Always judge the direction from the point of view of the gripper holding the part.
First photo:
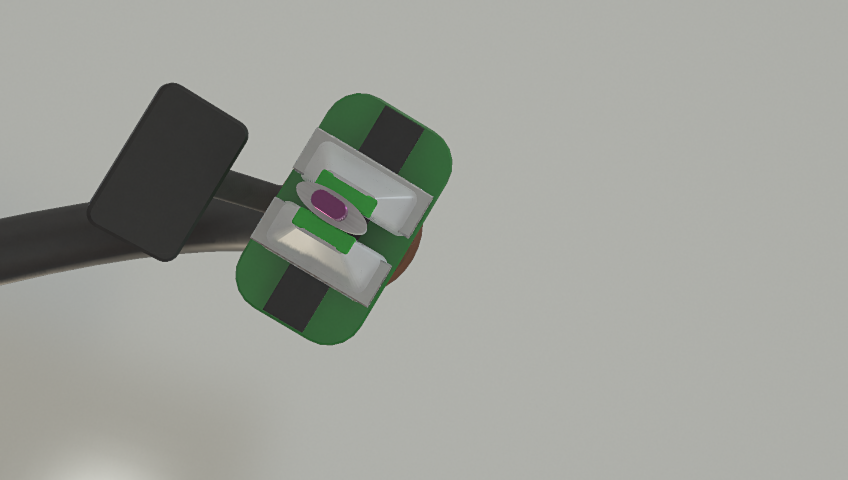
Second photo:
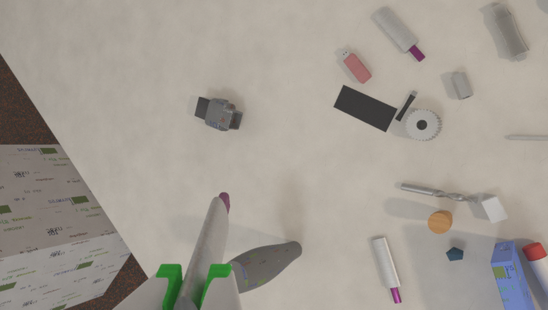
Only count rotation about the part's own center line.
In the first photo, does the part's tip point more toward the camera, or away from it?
Toward
